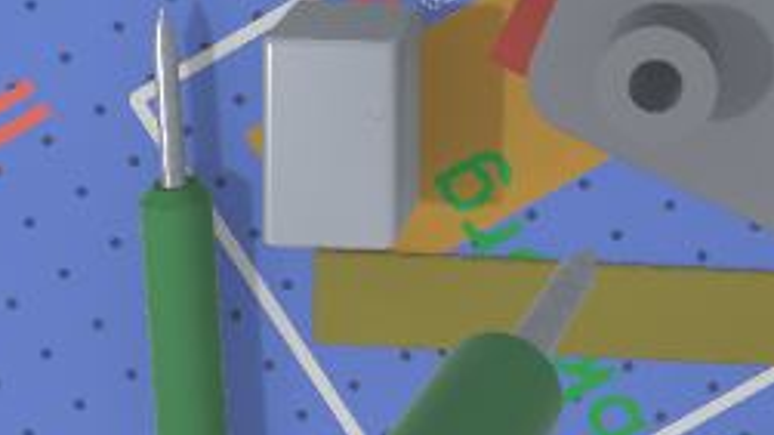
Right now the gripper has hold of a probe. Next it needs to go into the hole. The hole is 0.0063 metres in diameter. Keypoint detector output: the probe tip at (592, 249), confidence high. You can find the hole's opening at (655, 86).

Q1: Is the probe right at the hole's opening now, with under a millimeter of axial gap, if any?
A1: No
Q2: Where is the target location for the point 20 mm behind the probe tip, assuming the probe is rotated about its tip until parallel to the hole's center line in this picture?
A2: (562, 354)
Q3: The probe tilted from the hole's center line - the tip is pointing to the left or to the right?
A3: Right
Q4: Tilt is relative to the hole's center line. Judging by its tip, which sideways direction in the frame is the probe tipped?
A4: Right
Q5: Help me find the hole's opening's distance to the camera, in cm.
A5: 23.9 cm
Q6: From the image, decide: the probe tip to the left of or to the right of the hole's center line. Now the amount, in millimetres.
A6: 2 mm left
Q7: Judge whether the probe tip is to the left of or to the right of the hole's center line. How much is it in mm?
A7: 2 mm left
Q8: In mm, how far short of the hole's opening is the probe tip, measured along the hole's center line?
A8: 44 mm
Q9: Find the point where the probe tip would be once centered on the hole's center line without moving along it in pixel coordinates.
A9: (612, 254)
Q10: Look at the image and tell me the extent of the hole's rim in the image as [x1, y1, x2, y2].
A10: [628, 59, 683, 112]
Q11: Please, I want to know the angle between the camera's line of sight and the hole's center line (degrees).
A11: 21
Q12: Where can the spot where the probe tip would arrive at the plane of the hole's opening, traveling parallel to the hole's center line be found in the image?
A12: (639, 82)
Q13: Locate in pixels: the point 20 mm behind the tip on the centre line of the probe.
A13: (530, 345)
